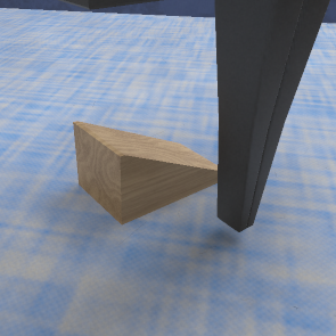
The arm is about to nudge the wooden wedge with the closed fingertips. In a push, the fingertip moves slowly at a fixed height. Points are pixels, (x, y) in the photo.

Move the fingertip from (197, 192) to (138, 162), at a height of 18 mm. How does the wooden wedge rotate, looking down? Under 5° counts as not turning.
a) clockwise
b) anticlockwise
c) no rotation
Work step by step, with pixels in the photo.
In the photo, it goes mostly left.
The center of mass is at (140, 166). Projected to the push's height, it's at (140, 151).
The push's line passes below the center of mass.
Pushing left, below the center of mass, turns it clockwise.
Answer: a
